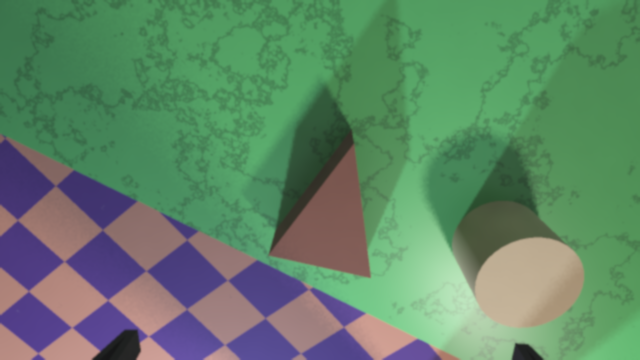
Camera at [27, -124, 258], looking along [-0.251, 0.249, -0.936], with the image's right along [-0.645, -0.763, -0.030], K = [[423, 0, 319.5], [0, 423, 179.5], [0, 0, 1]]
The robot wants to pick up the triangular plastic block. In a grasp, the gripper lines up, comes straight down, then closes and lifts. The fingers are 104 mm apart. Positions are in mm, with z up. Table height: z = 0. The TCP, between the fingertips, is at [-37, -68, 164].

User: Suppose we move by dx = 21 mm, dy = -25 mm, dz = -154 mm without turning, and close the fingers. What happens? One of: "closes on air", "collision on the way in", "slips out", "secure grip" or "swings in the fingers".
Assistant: closes on air

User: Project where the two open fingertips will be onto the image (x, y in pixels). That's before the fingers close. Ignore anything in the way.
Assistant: [251, 113] and [427, 118]

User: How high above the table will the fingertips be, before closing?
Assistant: 10 mm

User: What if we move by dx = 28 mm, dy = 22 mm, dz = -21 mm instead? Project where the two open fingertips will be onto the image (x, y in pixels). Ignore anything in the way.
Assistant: [56, 275] and [378, 286]

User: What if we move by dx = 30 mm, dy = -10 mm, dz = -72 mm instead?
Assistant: [175, 160] and [426, 167]

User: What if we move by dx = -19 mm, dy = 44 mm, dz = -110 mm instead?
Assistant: [197, 261] and [383, 267]

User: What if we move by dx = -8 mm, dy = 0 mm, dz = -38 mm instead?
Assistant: [199, 281] and [482, 290]

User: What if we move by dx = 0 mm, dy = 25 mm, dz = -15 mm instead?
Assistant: [108, 347] and [427, 359]
